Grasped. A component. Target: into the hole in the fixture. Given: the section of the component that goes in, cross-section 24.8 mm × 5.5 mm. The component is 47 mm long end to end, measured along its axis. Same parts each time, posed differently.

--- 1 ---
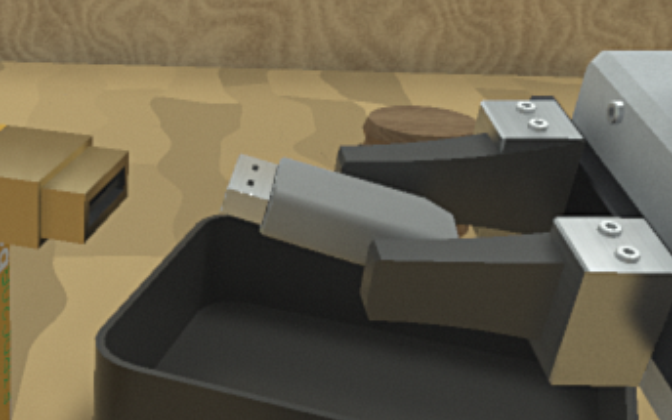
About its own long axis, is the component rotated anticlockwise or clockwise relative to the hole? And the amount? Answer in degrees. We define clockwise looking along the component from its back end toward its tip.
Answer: 2 deg clockwise
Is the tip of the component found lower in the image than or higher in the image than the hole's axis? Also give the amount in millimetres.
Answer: 6.8 mm higher
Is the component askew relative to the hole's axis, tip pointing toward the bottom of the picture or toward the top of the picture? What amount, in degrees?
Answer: 9 deg up
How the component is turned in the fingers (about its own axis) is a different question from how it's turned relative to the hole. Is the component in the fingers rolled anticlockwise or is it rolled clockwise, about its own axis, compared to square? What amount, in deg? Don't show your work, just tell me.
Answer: 11 deg clockwise
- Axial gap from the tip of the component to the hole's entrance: 27.8 mm

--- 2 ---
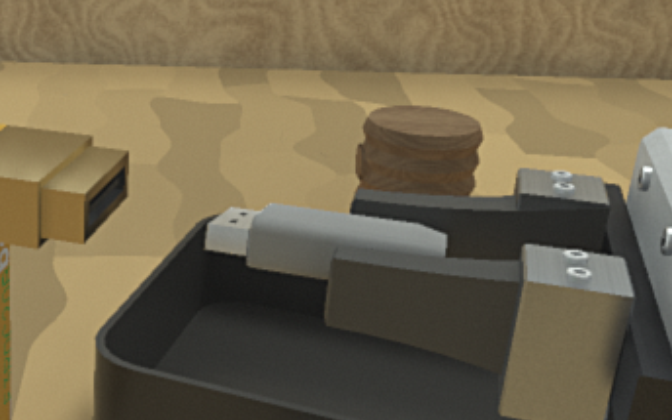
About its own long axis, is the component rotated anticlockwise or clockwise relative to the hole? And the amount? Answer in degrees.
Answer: 12 deg clockwise
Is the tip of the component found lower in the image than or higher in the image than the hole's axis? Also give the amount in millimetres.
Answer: 3.4 mm lower
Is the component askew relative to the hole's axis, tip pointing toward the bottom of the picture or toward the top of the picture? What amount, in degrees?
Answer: 0 deg
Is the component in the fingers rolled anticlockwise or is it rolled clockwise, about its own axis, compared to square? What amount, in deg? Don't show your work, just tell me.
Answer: 12 deg clockwise
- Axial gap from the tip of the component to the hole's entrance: 25.9 mm

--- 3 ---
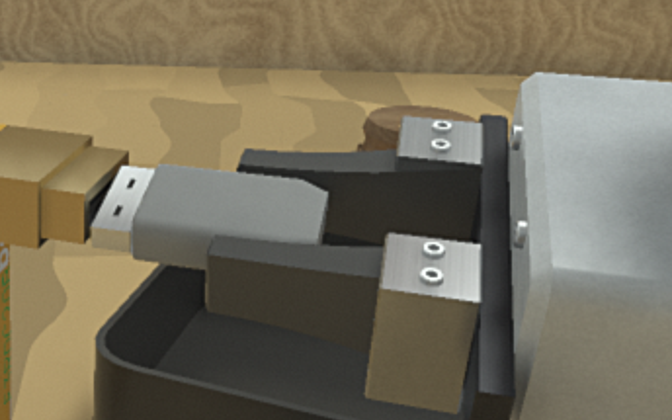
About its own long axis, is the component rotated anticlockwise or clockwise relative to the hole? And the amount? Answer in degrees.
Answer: 13 deg anticlockwise
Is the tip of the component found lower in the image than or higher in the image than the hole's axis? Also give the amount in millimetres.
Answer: 2.2 mm lower
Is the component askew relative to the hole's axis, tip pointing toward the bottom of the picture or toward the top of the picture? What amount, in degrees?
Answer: 1 deg down
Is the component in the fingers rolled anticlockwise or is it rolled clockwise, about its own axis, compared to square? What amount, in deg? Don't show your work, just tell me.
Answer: 0 deg
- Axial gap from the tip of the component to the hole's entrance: 1.6 mm

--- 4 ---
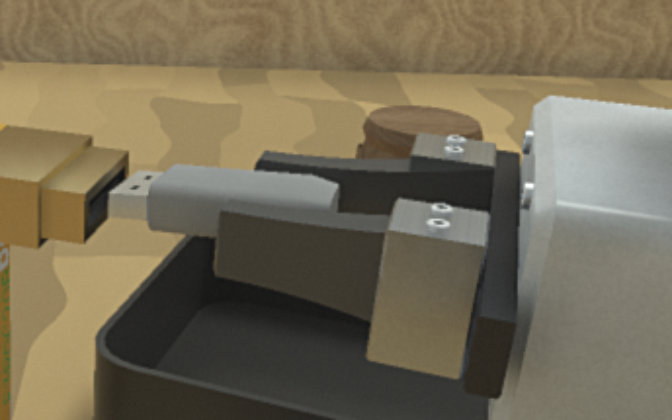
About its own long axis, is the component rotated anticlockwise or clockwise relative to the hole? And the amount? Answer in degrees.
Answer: 7 deg clockwise
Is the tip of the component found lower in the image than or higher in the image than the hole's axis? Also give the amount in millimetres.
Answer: 1.2 mm higher
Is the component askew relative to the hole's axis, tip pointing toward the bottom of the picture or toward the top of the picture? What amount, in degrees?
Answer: 3 deg down
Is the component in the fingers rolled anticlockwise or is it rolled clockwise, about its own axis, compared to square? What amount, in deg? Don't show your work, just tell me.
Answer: 7 deg clockwise
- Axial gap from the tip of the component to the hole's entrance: 2.9 mm

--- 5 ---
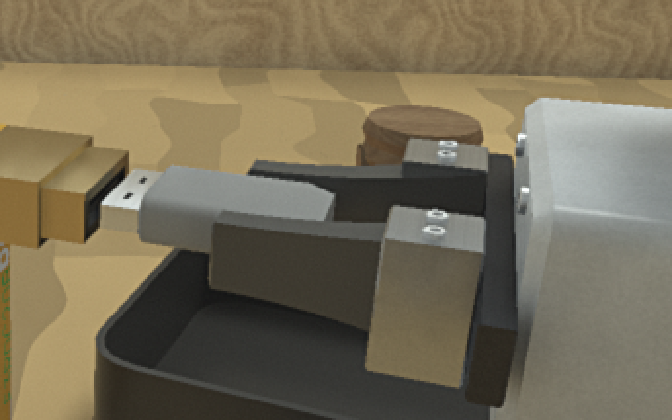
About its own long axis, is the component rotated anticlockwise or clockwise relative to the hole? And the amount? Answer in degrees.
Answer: 0 deg
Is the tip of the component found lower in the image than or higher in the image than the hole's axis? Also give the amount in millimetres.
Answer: 0.0 mm
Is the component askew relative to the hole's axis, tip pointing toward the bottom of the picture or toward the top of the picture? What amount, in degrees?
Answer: 0 deg
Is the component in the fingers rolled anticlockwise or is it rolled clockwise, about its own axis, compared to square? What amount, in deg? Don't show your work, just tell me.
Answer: 0 deg
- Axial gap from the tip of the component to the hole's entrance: 2.3 mm

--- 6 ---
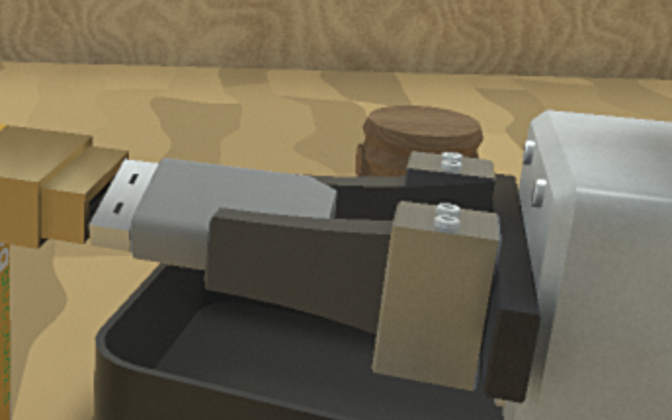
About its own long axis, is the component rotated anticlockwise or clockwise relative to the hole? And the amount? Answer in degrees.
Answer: 15 deg anticlockwise
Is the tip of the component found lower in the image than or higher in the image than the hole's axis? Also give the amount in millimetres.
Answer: 1.2 mm lower
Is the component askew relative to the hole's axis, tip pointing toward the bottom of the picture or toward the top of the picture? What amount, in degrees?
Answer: 0 deg
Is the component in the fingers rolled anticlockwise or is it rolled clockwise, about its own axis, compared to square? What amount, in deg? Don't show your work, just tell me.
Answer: 21 deg anticlockwise
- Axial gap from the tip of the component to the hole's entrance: 3.7 mm

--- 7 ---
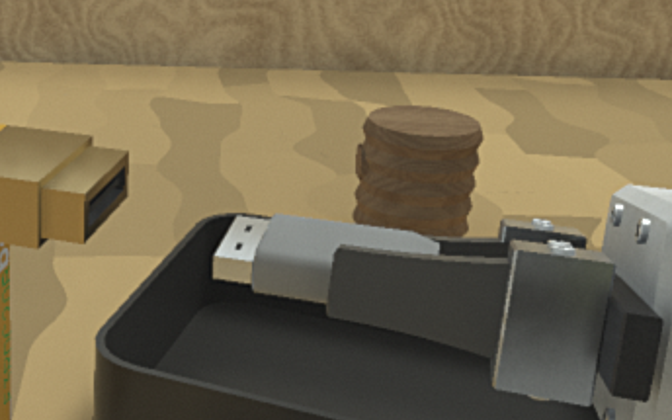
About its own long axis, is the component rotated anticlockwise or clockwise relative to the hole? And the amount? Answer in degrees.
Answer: 1 deg anticlockwise
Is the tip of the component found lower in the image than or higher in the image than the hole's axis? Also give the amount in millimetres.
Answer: 7.4 mm lower
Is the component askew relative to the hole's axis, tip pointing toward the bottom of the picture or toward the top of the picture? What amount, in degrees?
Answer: 0 deg
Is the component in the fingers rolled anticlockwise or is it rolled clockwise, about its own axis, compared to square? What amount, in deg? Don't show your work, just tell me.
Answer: 16 deg anticlockwise
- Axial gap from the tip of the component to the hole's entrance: 25.0 mm

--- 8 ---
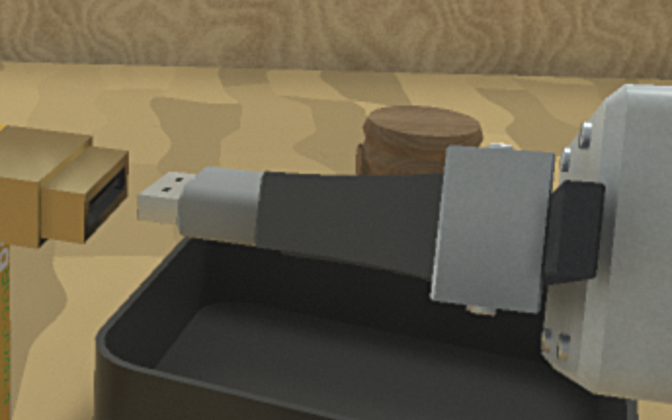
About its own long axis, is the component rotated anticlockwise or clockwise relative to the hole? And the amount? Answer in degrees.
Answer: 7 deg clockwise
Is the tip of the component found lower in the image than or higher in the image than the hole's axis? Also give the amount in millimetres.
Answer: 1.7 mm higher
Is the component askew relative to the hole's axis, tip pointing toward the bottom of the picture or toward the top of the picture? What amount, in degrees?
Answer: 1 deg down
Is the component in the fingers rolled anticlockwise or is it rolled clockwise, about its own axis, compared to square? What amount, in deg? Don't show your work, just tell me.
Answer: 18 deg anticlockwise
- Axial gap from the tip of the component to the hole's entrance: 11.8 mm
